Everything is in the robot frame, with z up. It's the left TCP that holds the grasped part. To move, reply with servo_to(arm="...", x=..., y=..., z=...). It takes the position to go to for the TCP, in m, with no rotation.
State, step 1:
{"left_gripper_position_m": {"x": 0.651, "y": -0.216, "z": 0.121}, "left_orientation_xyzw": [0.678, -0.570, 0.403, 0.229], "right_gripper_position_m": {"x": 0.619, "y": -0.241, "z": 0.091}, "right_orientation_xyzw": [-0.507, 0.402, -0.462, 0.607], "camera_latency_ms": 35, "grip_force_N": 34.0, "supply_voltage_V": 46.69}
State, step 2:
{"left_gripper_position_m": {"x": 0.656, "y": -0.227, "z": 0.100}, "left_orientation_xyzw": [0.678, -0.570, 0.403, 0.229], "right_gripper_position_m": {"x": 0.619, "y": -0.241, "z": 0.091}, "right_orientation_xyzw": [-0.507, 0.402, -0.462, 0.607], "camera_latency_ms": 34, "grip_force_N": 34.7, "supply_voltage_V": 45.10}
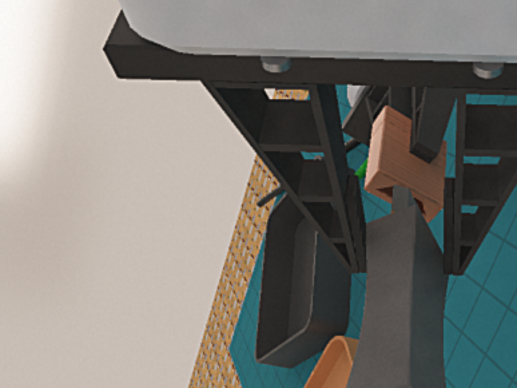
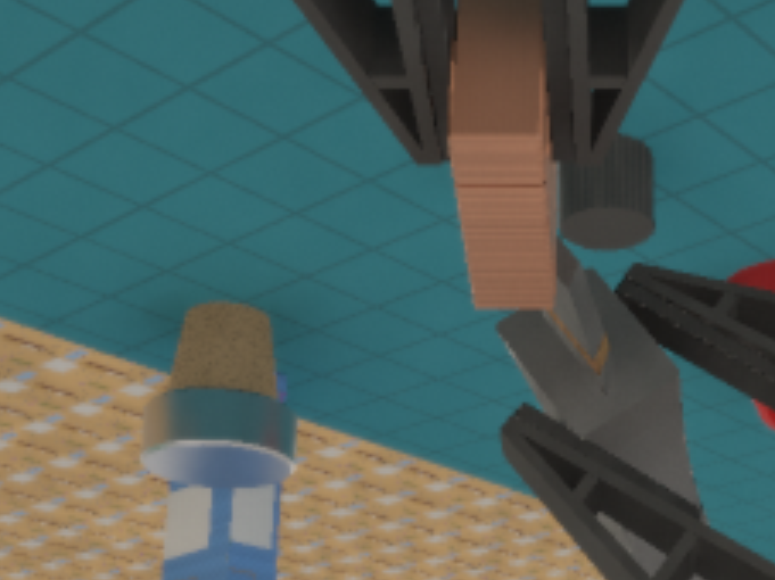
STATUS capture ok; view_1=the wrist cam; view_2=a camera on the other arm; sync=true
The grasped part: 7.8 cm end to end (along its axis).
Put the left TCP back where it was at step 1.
servo_to(arm="left", x=0.651, y=-0.216, z=0.121)
